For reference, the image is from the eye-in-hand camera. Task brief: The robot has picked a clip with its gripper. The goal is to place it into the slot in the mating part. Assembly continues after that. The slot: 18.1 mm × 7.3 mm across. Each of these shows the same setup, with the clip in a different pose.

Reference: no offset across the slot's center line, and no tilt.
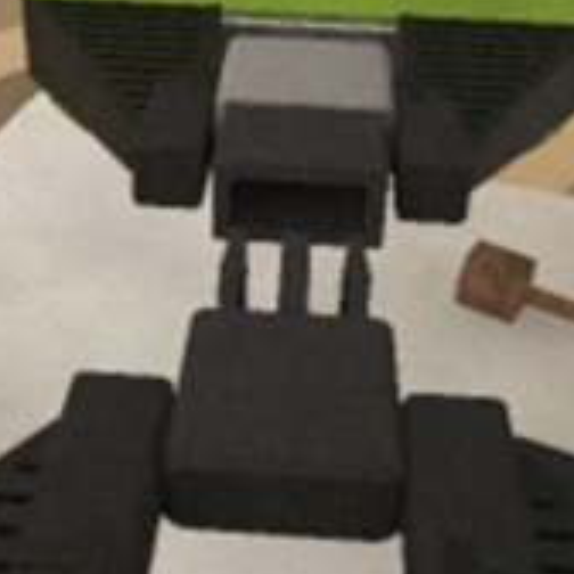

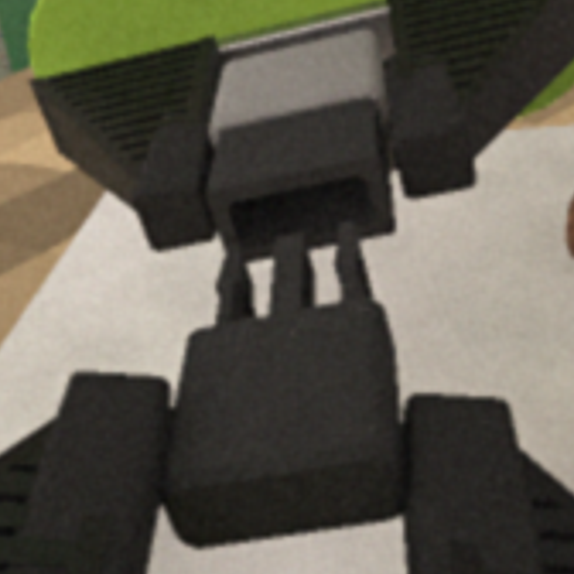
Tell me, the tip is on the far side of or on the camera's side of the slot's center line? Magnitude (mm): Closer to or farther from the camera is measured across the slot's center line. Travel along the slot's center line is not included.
Camera's side, 0.3 mm
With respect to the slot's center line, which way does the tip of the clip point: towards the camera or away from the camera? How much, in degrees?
0°
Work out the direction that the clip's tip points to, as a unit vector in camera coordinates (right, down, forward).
[0.06, -0.49, 0.87]

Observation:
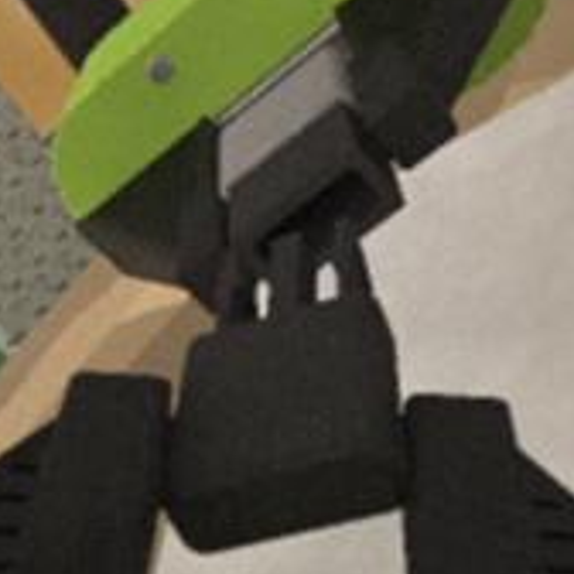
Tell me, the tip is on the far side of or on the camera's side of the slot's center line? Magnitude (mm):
Camera's side, 5.0 mm
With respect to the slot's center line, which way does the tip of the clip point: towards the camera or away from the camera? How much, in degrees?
Towards, 4°
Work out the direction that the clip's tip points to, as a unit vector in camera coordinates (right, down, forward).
[0.06, -0.49, 0.87]

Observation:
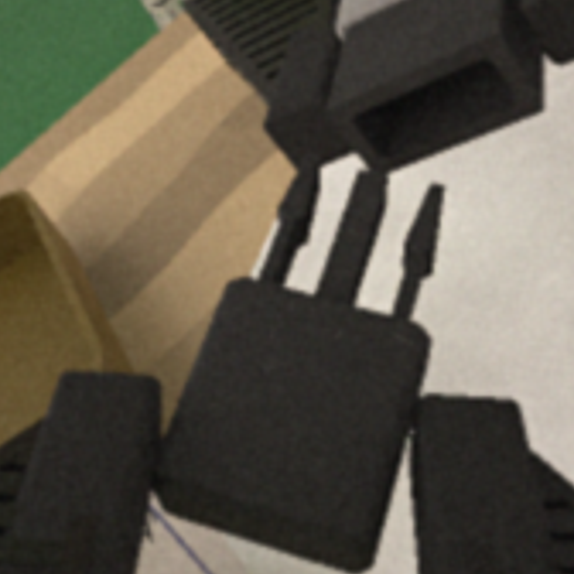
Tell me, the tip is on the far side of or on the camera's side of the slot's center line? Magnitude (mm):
Far side, 3.5 mm
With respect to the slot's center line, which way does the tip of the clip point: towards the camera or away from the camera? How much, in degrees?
Towards, 13°
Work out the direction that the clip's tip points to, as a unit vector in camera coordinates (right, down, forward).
[0.32, -0.78, 0.54]

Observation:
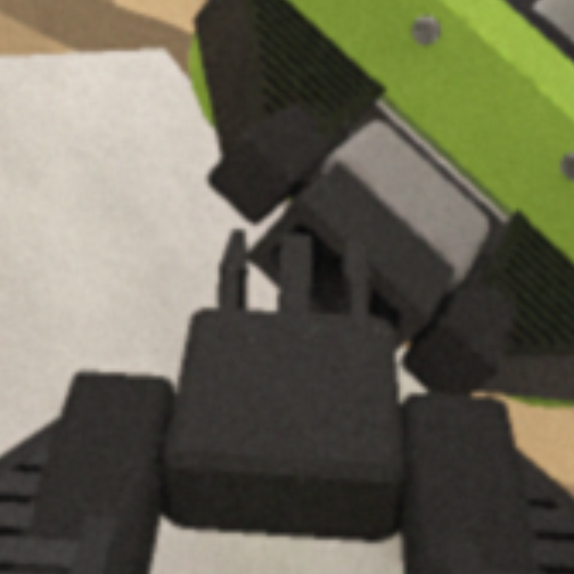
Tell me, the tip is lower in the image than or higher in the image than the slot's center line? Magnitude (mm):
Higher, 6.7 mm
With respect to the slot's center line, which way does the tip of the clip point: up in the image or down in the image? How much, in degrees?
Up, 13°
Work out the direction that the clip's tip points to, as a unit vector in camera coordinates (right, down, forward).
[0.06, -0.49, 0.87]

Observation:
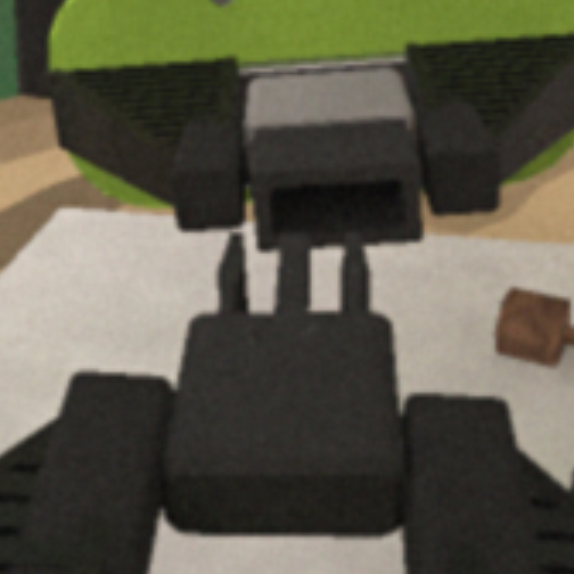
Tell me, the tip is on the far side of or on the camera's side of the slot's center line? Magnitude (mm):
Camera's side, 1.3 mm
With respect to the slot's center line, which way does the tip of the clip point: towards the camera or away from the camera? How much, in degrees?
Towards, 7°
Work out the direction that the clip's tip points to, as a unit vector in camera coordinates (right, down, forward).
[0.06, -0.49, 0.87]

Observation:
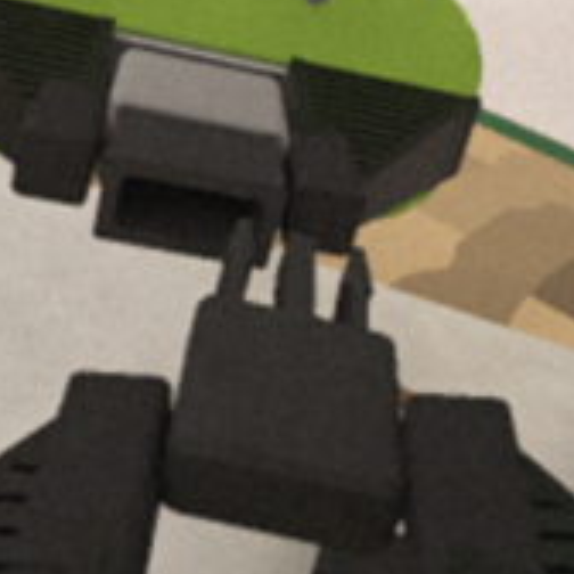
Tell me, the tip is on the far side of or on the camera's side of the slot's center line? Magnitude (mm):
Far side, 2.7 mm
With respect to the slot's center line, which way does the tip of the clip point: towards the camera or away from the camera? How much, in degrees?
Towards, 5°
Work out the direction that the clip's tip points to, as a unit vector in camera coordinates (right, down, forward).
[0.06, -0.49, 0.87]

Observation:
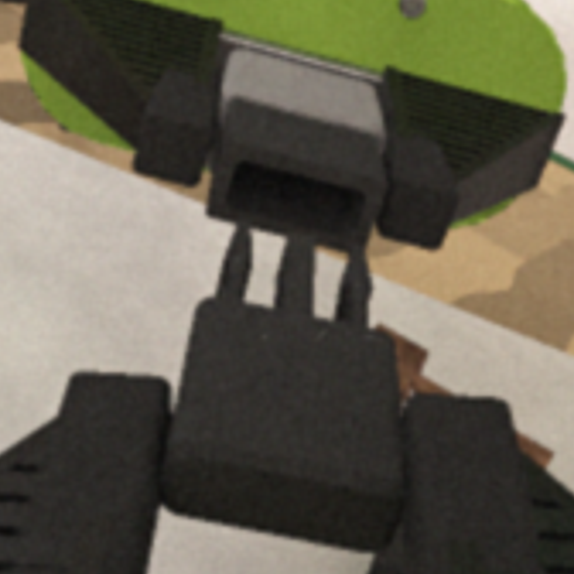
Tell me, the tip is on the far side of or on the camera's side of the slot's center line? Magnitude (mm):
Camera's side, 0.1 mm
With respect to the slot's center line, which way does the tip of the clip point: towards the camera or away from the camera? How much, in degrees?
Towards, 6°
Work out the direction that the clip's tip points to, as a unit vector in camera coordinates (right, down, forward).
[0.06, -0.49, 0.87]
